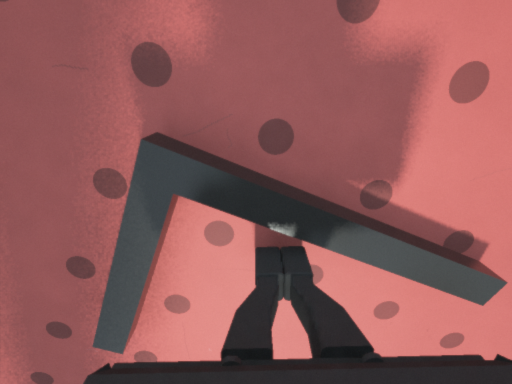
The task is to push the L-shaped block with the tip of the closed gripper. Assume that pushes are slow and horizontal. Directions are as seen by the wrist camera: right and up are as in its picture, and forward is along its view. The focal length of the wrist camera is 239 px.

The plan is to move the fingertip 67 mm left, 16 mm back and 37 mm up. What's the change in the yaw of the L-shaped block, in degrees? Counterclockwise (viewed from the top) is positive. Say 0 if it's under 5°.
0

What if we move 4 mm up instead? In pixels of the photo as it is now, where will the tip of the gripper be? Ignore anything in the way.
(279, 251)
